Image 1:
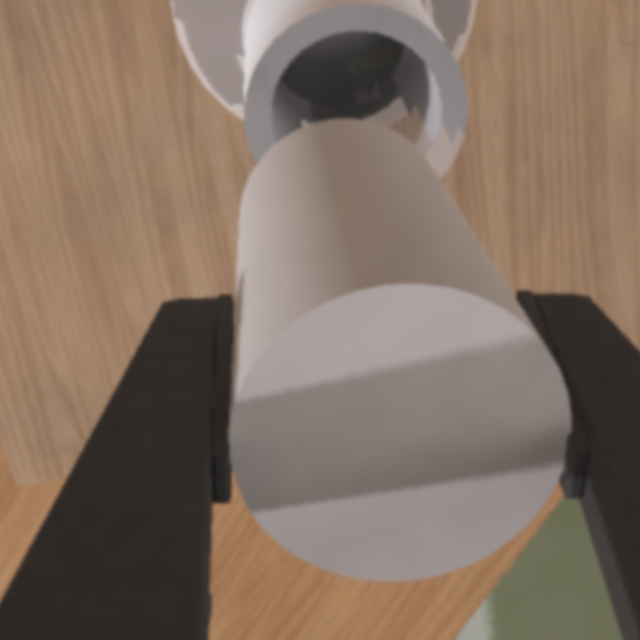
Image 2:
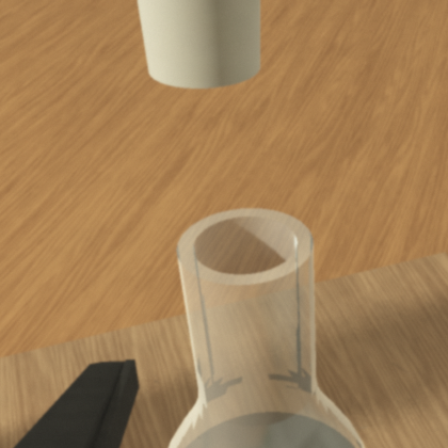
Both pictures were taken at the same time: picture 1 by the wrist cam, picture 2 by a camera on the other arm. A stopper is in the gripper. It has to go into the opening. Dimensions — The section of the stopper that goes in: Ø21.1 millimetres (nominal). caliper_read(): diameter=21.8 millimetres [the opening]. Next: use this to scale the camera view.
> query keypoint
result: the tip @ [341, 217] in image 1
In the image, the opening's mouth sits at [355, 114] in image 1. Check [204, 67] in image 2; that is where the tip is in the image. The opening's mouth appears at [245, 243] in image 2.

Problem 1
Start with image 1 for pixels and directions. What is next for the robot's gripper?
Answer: Shift the stopper 4 mm to the right and 2 mm further from the camera. Then push it straight in.
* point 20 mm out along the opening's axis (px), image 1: [369, 167]
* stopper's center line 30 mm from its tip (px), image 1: [381, 368]
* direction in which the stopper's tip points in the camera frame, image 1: [-0.03, -0.34, 0.94]
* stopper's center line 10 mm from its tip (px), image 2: [200, 10]
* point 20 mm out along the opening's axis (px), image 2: [237, 158]
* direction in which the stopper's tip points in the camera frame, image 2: [-0.01, 0.80, 0.59]
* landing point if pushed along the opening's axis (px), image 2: [224, 242]
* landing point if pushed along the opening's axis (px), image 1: [321, 104]
